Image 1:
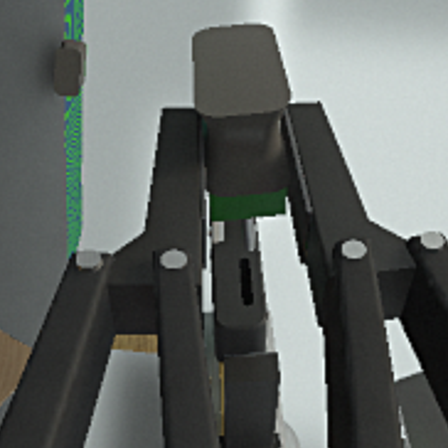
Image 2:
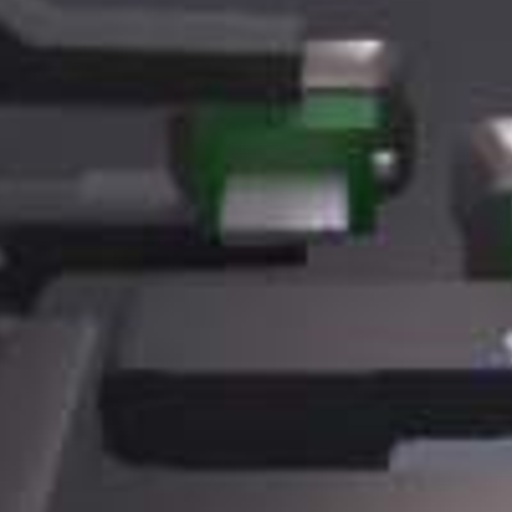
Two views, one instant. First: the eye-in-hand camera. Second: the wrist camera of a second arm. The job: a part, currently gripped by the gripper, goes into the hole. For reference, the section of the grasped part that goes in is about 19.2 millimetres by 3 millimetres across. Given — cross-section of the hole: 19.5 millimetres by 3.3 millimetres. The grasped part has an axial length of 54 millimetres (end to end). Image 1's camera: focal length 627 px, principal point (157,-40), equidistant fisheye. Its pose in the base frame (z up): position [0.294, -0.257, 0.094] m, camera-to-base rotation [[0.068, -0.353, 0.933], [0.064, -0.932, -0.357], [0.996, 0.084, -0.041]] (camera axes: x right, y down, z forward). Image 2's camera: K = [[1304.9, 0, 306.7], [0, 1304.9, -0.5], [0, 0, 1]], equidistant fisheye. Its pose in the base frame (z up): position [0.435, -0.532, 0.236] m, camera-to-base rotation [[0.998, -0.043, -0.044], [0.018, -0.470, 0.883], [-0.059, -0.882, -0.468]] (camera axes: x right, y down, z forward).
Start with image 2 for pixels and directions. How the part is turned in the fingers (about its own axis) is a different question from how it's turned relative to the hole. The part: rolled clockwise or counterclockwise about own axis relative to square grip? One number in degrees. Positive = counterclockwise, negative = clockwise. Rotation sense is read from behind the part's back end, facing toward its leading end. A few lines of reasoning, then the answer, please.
Across its leading end, its midline runs from (220,235) to (343,235)
Square in the fingers, that would run from (220,235) to (343,235)
So it's rolled about 0°
So: 0
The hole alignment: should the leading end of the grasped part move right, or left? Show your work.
Leading end at (282,235), hole at (254,315)
Gap along the axis ≈ 20.3 mm
Pushed straight in, it lands at (275,312)
Its miss has a component of 20.5 px right
Scale that way ≈ 7.63 px/mm
Offset = 20.5 / 7.63 = 2.7 mm
So: Left
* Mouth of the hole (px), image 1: (246,281)
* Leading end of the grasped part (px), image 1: (247,228)
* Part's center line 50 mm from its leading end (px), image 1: (238,79)
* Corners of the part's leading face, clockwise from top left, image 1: (240,207), (249,206), (254,250), (244,251)
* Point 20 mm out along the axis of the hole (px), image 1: (246,236)
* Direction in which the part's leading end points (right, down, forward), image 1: [0.12, 0.93, 0.35]
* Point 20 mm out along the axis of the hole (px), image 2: (263,239)
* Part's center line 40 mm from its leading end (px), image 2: (292,127)
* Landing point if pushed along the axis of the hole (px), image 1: (246,274)
